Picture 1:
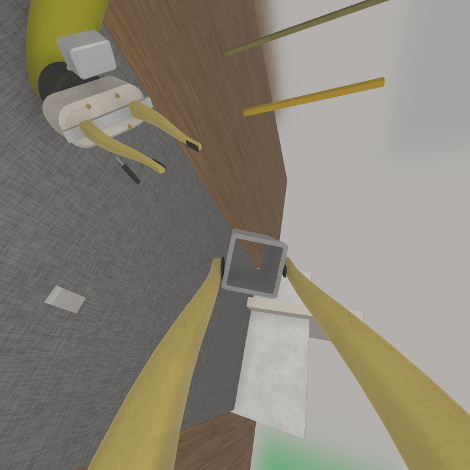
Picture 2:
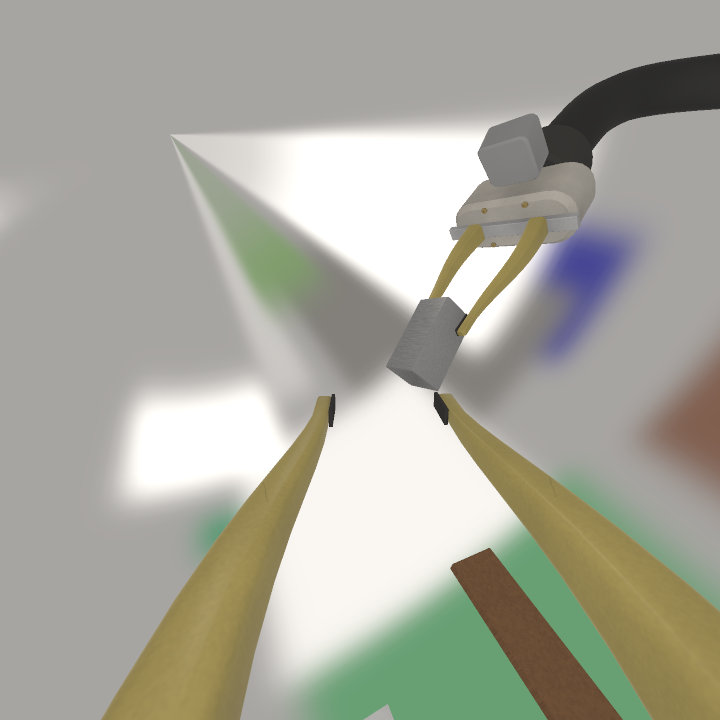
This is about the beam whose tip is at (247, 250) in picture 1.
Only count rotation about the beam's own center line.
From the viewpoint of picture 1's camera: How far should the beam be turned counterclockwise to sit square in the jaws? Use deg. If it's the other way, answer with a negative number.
13
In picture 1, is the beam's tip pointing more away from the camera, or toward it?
away
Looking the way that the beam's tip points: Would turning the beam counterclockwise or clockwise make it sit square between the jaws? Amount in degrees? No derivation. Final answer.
counterclockwise, 13°
